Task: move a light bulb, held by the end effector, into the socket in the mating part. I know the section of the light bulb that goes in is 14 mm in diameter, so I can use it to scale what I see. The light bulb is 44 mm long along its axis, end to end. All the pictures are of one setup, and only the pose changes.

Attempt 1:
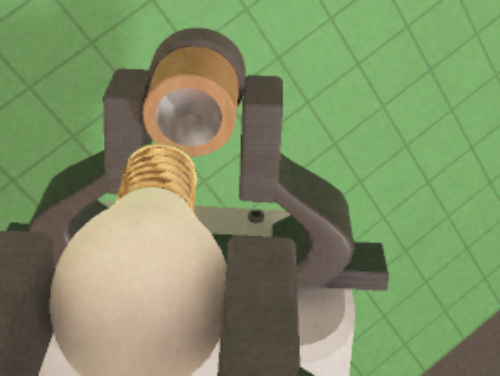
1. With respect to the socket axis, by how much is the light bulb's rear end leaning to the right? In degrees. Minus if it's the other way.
3
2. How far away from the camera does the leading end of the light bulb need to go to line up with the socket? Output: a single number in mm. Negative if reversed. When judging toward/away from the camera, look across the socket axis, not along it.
5.7
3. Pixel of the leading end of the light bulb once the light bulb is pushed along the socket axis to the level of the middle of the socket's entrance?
(179, 93)

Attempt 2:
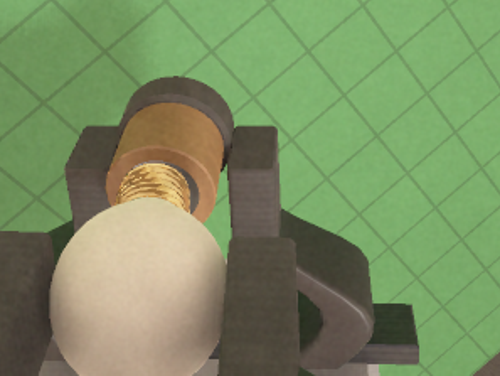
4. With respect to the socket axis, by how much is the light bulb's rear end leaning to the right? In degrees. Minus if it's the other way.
4
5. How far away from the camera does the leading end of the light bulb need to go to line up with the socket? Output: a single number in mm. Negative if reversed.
1.1
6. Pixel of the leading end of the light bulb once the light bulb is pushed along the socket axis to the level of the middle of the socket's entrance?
(156, 187)

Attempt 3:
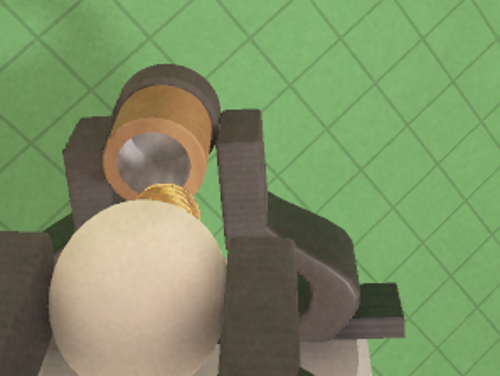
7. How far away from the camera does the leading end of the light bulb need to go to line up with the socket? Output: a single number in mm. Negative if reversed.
-1.7
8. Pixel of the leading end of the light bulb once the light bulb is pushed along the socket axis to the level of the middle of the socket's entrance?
(174, 177)

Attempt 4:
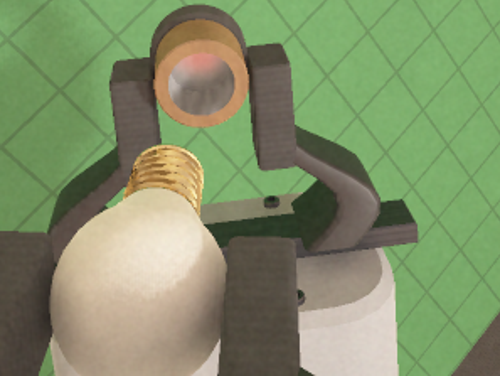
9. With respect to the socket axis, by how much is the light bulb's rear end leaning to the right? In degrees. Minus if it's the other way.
-8
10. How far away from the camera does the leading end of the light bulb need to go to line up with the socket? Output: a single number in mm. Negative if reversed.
-4.7
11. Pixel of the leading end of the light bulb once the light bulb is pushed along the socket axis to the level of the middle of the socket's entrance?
(168, 106)
